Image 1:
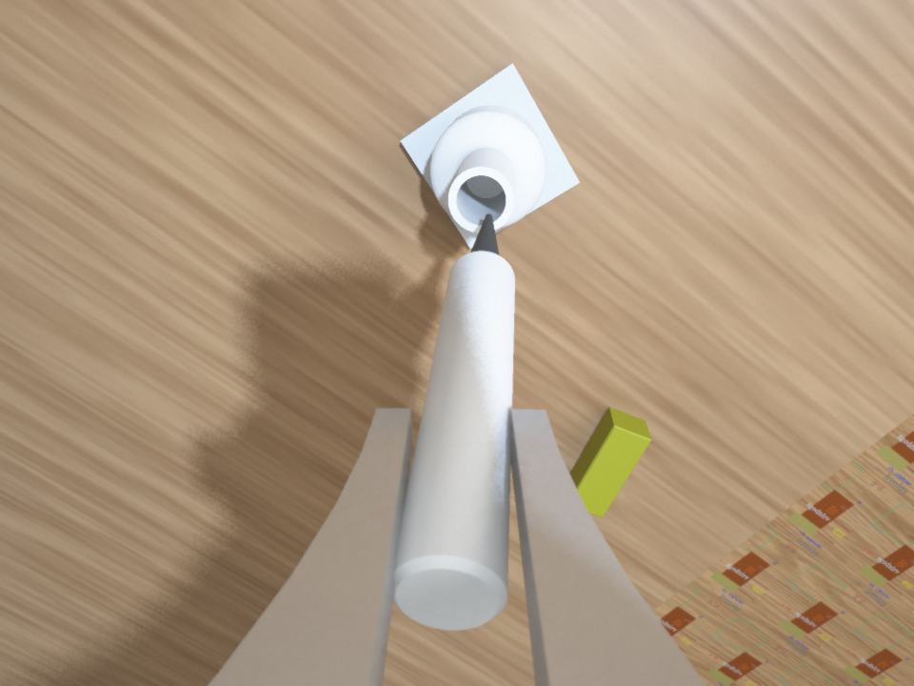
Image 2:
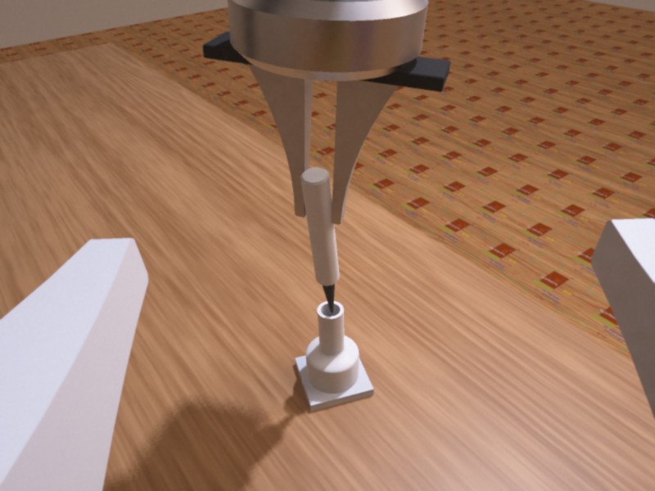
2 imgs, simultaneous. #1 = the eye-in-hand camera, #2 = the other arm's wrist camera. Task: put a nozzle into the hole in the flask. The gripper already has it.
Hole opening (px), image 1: [481, 200]
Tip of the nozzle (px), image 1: [488, 216]
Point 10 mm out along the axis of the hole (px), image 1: [479, 210]
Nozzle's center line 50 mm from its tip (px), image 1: [476, 326]
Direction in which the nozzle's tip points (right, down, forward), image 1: [0.09, -0.57, 0.82]
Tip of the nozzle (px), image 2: [331, 311]
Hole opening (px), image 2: [330, 309]
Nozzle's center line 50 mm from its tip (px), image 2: [324, 256]
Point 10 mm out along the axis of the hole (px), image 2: [329, 297]
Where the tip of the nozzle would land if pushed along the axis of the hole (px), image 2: [332, 314]
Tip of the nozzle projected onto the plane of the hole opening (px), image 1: [489, 215]
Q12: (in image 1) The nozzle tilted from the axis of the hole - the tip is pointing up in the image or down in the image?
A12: Up
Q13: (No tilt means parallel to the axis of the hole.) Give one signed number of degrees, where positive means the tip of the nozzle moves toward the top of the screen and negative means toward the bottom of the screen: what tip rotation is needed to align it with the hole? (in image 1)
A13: -10
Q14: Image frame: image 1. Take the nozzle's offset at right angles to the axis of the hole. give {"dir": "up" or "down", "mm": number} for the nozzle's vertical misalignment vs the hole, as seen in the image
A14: {"dir": "down", "mm": 3.6}
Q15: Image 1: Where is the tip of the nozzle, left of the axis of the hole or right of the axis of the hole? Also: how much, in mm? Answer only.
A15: Right, 2.1 mm
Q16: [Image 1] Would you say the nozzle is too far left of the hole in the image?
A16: No
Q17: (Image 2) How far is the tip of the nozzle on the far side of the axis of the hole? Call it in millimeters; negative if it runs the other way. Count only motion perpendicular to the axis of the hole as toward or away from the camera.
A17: -4.1
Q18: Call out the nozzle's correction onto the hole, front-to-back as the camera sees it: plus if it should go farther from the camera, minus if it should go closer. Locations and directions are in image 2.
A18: +4.1 mm
